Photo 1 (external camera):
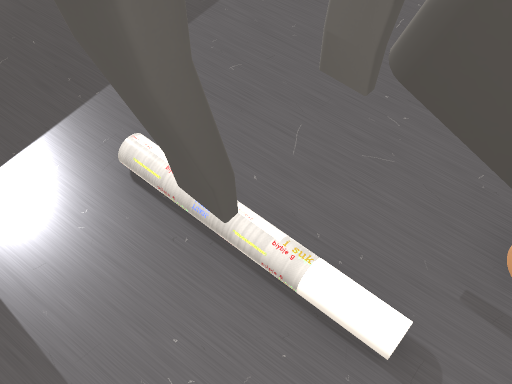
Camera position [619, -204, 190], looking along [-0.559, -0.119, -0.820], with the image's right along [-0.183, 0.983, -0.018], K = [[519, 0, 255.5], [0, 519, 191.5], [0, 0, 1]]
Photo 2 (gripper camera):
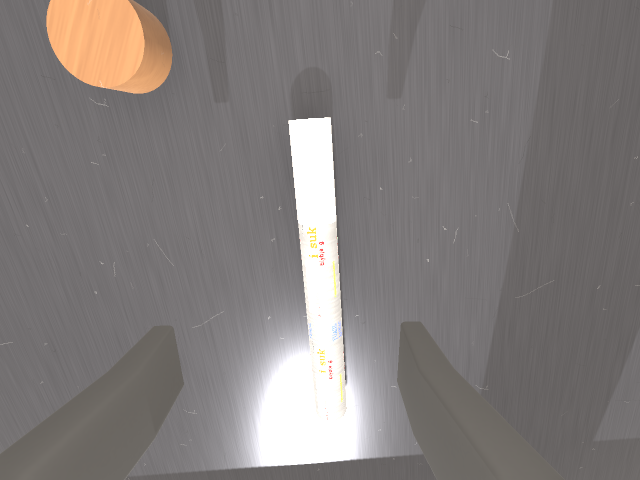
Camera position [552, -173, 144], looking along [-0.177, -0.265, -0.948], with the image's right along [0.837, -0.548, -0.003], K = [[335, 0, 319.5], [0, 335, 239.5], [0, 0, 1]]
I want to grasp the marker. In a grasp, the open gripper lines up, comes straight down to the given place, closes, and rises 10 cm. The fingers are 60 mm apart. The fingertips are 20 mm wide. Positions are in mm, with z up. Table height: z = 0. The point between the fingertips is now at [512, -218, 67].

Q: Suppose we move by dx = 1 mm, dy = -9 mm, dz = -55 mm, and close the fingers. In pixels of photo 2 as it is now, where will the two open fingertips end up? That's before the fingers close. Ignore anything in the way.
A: [246, 288] and [383, 285]

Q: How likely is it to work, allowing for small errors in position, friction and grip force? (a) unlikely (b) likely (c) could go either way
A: c

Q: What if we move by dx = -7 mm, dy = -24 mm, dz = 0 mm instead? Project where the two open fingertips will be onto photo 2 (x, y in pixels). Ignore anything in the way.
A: [213, 425] and [416, 422]

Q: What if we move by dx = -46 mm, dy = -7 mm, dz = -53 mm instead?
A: [159, 338] and [291, 336]

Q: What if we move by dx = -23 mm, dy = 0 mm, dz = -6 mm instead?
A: [128, 379] and [326, 376]

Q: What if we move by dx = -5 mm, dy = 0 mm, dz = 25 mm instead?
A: [110, 448] and [403, 444]
